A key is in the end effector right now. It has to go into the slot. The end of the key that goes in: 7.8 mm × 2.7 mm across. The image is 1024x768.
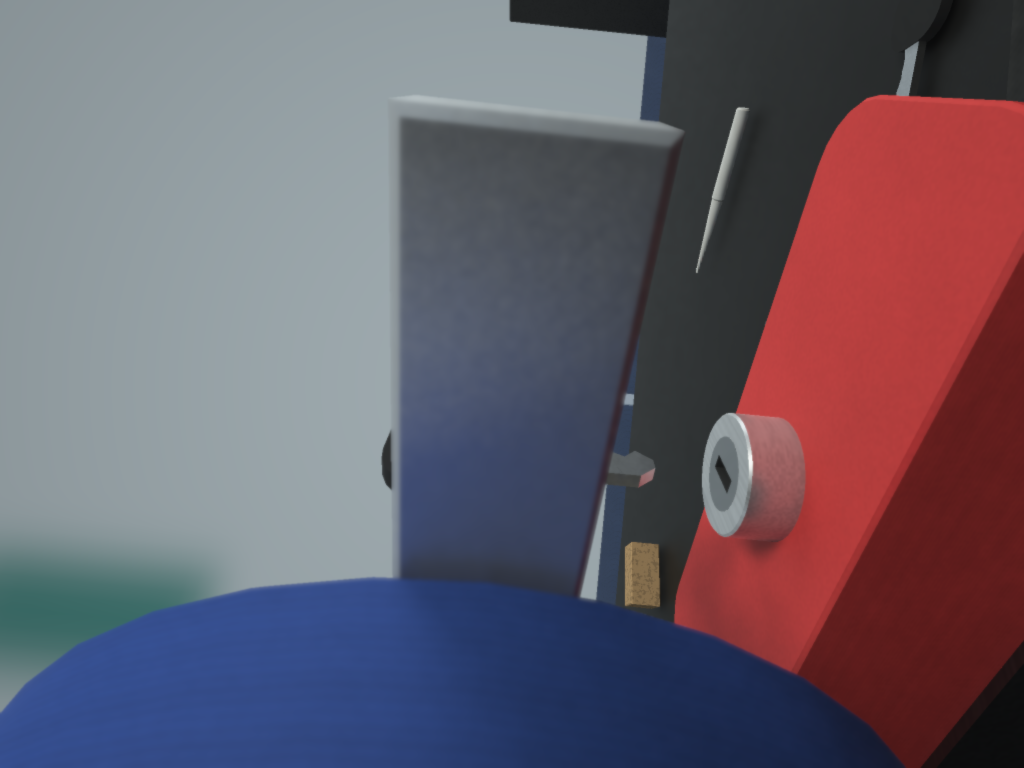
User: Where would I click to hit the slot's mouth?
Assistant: (723, 473)

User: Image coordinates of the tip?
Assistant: (652, 469)

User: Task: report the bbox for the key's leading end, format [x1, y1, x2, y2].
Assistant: [650, 460, 655, 479]

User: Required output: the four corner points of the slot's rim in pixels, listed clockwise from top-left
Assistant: (719, 454), (731, 481), (727, 494), (715, 466)

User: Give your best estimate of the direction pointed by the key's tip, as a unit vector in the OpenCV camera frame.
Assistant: [1.00, 0.09, 0.00]

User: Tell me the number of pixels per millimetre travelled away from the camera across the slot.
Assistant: 2.1

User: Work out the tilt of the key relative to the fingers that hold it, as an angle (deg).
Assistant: 90°

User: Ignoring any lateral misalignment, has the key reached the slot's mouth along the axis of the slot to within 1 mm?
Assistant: No

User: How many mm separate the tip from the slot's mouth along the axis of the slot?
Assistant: 13.0 mm

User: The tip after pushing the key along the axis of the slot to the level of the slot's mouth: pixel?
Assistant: (723, 476)

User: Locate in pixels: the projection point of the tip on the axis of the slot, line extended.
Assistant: (653, 466)

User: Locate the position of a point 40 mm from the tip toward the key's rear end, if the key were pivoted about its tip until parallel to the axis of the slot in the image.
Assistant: (436, 448)

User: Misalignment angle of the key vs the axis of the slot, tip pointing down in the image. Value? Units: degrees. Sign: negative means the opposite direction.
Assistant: -1

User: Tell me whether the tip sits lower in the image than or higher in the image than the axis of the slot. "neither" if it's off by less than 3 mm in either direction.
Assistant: neither

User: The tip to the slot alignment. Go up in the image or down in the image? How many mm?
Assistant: Up, 0.6 mm

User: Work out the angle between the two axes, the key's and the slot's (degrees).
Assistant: 1°
